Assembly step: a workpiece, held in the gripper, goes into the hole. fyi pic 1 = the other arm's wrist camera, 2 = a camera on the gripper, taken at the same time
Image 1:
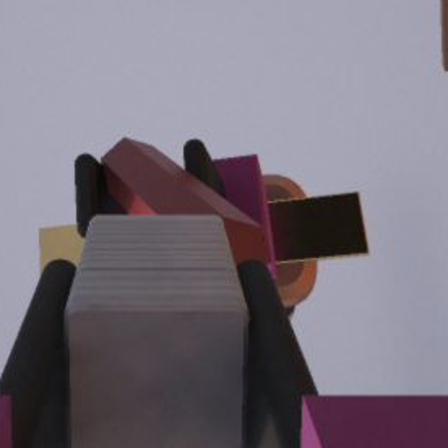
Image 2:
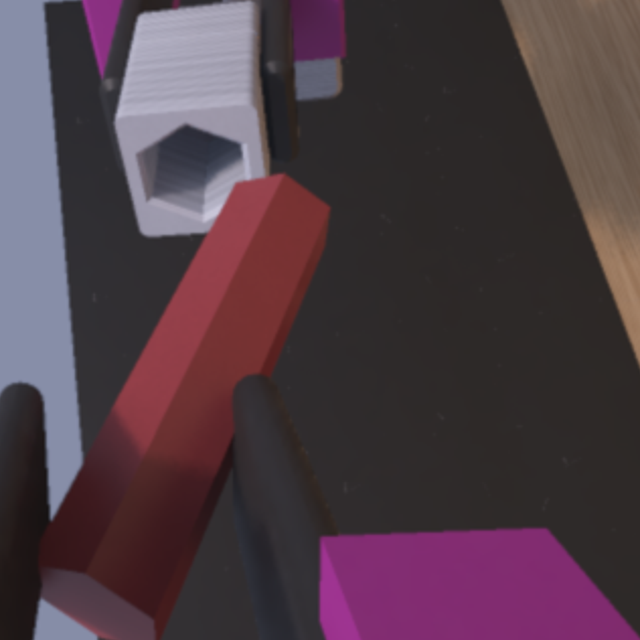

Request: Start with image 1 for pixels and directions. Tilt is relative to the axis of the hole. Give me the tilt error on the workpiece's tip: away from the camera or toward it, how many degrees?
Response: Away from the camera, 5°
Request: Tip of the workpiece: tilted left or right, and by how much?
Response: Right by 19°
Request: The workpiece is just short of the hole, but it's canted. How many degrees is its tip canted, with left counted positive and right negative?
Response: -19°
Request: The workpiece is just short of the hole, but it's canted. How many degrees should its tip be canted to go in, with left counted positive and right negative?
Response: +19°
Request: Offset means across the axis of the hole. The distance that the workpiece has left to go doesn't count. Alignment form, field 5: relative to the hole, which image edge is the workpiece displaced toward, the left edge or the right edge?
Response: Right edge
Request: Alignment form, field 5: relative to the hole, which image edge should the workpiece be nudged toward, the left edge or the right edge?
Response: Left edge
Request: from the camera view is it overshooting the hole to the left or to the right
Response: to the right
